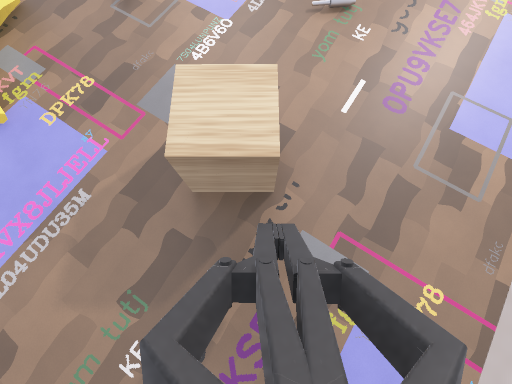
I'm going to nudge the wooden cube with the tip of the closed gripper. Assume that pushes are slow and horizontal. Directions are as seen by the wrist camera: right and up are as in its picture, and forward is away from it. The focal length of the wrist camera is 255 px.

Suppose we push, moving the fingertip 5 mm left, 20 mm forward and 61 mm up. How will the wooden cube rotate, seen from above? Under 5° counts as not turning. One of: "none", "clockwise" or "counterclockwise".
counterclockwise
